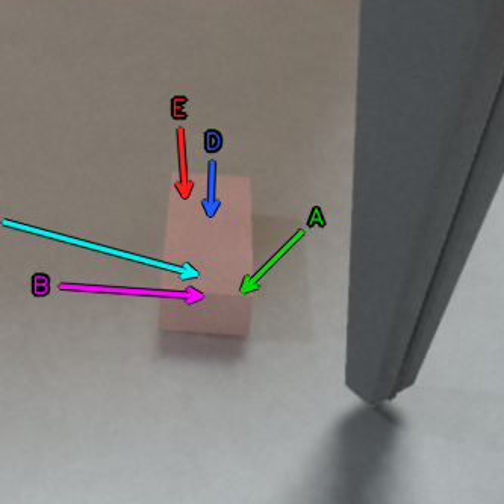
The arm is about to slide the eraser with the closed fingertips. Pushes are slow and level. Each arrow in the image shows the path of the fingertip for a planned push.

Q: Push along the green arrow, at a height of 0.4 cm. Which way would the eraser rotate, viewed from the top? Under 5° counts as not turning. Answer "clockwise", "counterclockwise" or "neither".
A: clockwise
